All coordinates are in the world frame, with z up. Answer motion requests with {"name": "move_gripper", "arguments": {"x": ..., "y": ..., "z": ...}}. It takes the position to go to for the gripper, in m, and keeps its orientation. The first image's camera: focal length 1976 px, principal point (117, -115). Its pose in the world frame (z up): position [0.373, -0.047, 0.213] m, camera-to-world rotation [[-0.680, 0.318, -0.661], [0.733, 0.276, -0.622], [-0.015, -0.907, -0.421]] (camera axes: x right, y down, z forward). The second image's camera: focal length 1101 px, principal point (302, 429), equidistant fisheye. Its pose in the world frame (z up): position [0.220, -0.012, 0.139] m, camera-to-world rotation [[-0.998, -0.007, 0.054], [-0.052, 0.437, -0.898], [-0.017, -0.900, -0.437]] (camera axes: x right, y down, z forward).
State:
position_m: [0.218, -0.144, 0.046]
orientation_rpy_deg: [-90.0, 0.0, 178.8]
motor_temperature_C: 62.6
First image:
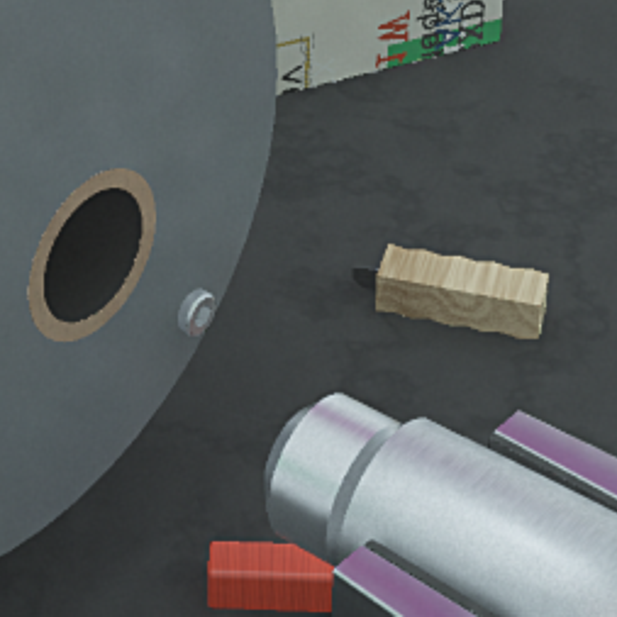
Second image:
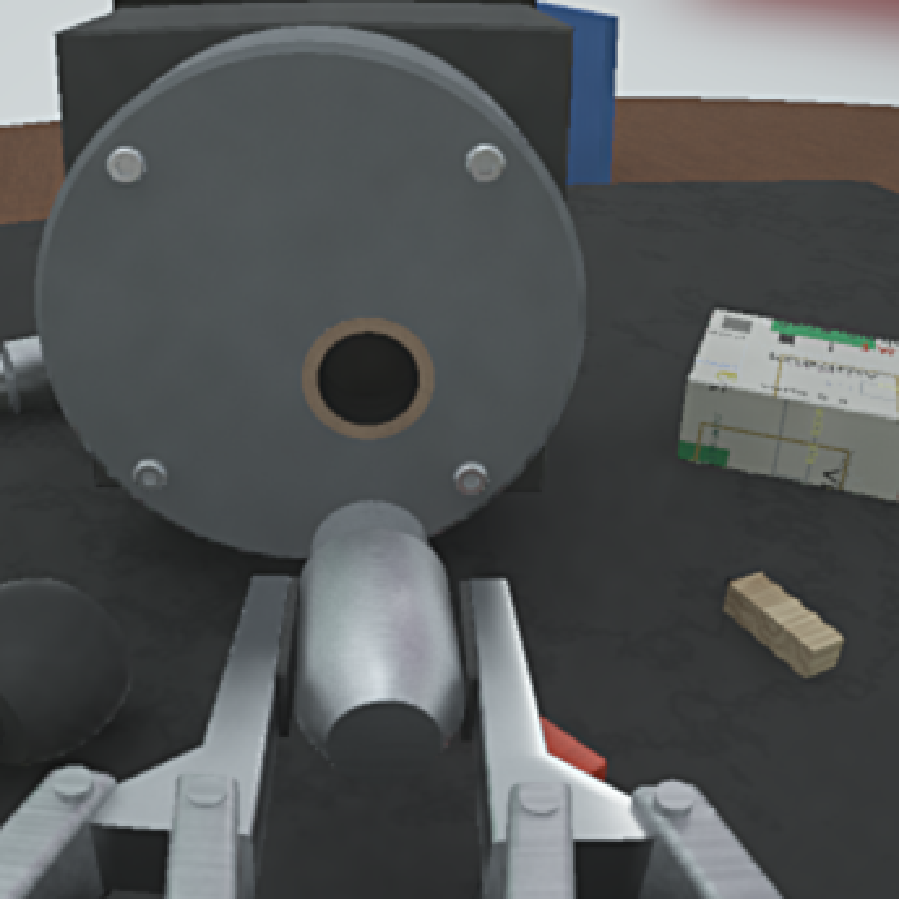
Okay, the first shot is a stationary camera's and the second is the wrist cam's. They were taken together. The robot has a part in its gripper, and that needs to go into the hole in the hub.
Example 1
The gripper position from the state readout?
[0.218, -0.144, 0.046]
